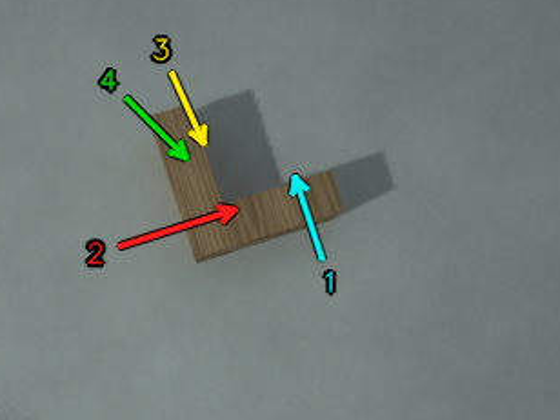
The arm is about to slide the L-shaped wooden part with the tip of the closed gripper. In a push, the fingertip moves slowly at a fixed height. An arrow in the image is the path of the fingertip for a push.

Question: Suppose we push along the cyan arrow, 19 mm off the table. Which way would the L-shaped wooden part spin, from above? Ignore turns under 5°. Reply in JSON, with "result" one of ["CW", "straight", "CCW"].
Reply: {"result": "CCW"}
